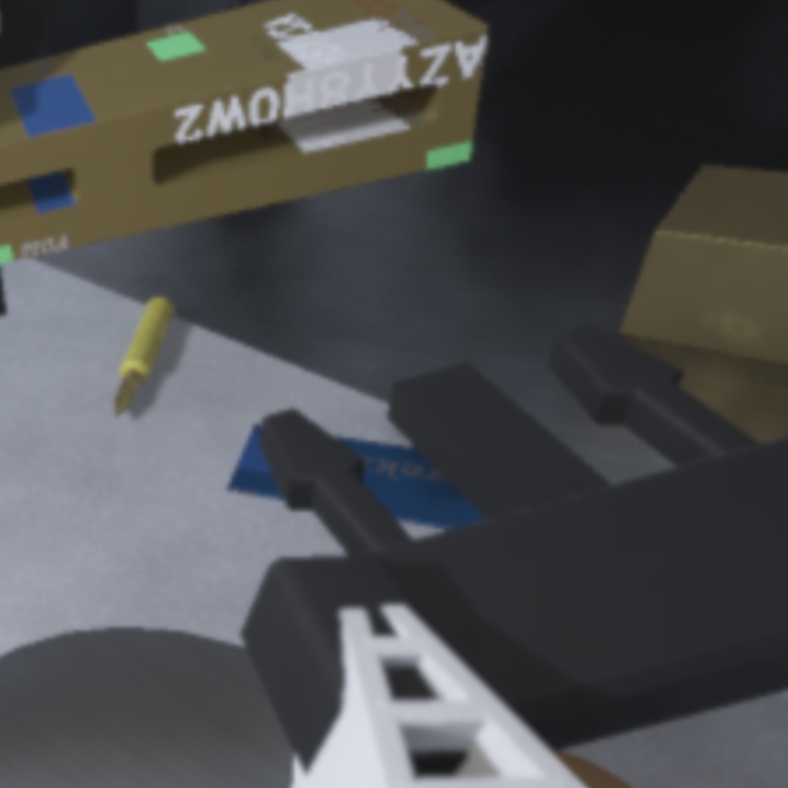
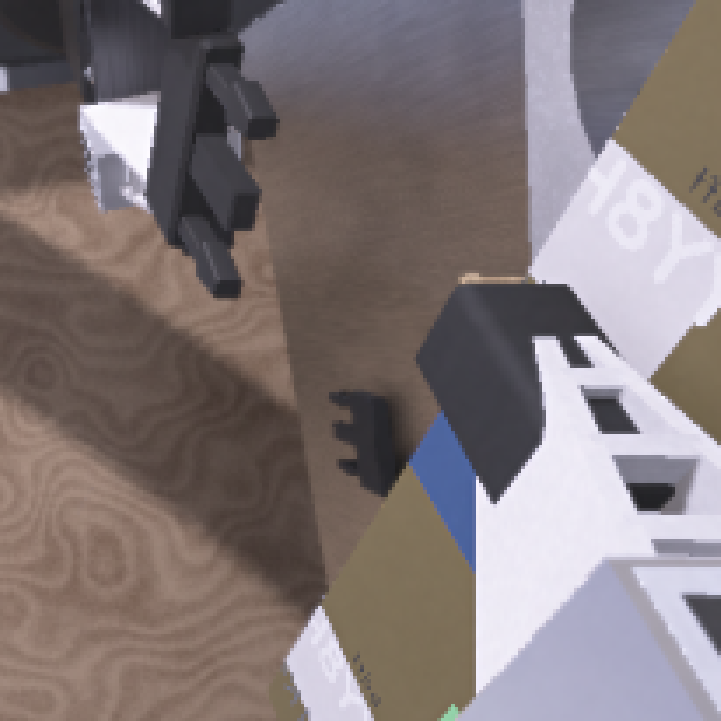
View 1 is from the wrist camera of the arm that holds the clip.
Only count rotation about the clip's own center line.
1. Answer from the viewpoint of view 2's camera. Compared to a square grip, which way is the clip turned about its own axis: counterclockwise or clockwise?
Clockwise
